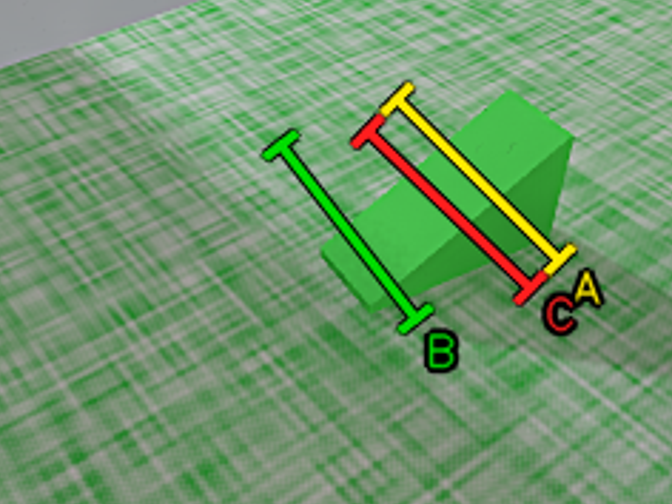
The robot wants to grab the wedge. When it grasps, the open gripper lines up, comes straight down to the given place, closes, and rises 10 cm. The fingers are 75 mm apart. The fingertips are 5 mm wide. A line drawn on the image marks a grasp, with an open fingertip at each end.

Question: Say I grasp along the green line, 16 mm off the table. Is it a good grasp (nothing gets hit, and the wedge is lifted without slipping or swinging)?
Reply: No.
